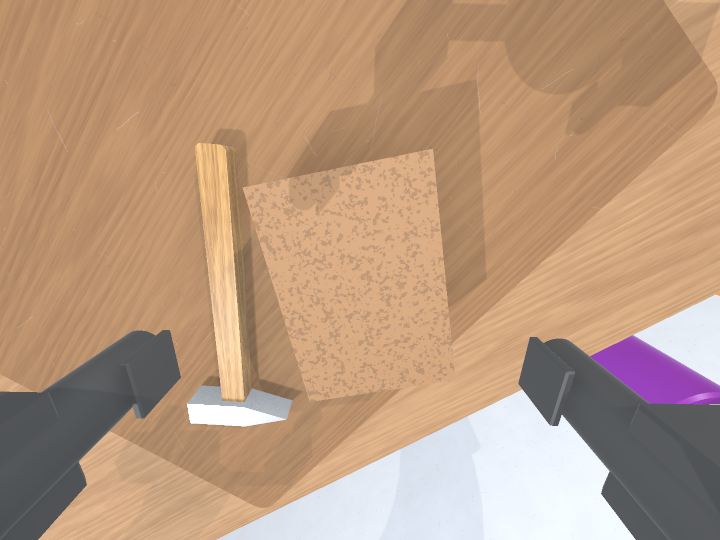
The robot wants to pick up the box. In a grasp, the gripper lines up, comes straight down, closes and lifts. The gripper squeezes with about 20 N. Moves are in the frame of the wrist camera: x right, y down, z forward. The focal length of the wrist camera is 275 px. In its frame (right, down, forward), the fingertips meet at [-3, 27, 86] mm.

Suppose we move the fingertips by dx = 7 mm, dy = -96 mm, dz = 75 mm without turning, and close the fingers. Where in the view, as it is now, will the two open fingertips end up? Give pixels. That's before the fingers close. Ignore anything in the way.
[274, 150] and [458, 154]

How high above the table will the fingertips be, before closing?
36 mm

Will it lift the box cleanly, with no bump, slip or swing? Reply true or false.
false
